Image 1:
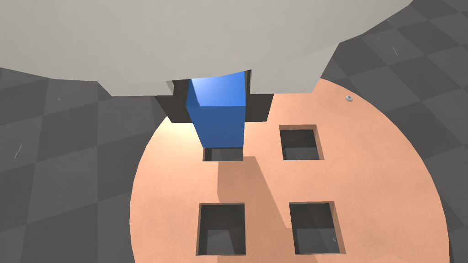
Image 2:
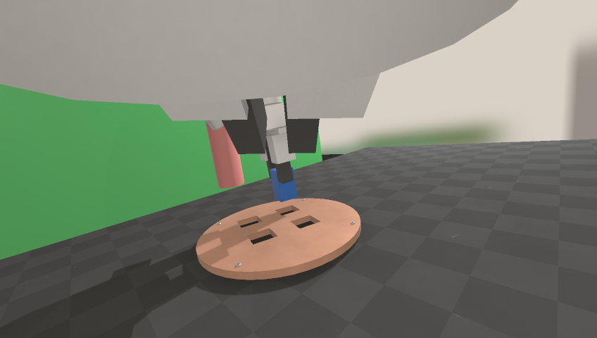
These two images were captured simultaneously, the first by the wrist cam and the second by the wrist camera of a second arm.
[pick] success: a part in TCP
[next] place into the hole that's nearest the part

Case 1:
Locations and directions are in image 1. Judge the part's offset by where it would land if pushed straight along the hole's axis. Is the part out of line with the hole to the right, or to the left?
right

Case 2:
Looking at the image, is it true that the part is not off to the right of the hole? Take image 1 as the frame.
No
